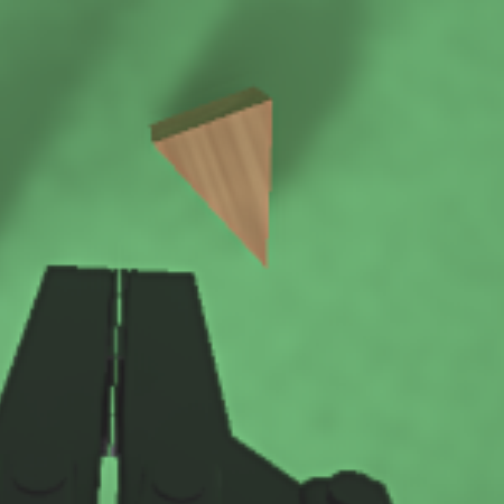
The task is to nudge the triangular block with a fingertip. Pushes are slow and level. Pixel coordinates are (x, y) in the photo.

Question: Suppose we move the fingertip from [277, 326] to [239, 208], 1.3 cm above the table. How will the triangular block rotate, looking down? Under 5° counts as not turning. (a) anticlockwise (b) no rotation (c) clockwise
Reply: b
